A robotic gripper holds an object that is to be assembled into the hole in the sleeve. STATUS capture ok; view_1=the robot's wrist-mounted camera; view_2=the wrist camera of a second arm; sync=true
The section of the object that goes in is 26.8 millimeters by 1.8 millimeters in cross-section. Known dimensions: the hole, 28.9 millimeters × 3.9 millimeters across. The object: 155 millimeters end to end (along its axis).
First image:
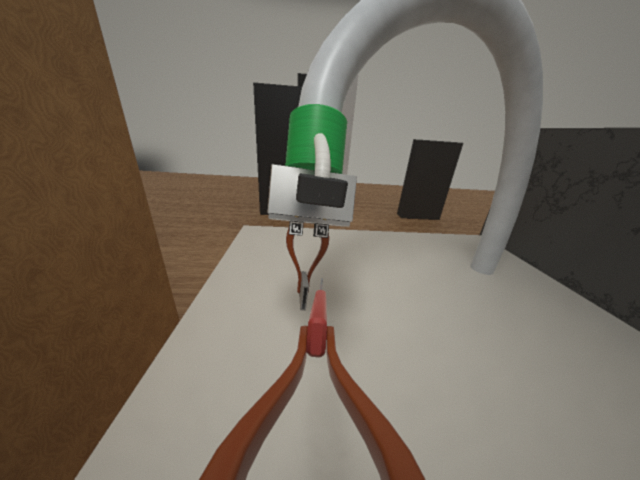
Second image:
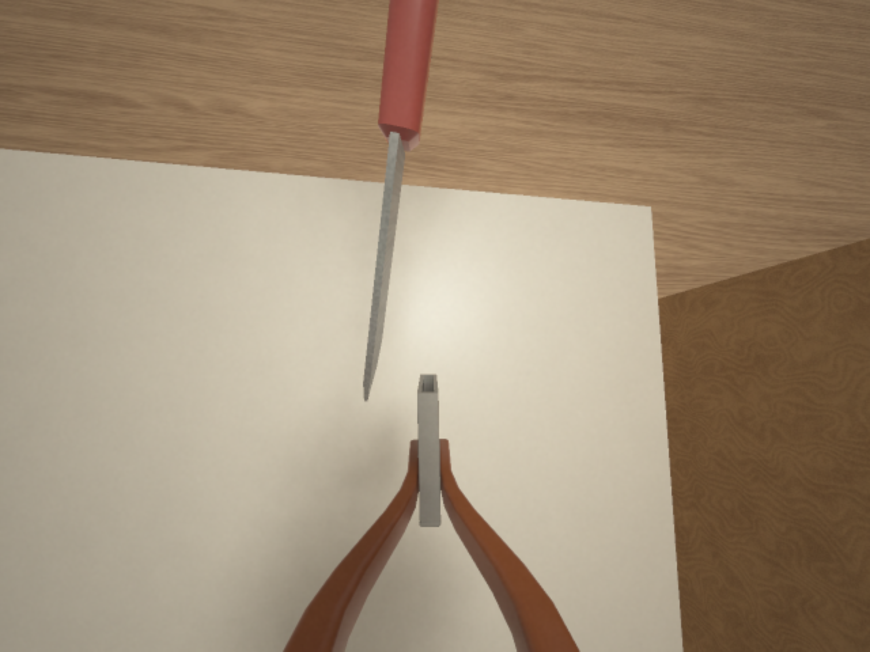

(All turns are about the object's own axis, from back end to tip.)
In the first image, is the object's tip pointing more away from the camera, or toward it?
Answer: Away
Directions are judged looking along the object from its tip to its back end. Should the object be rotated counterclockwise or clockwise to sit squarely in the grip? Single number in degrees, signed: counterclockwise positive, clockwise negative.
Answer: -3
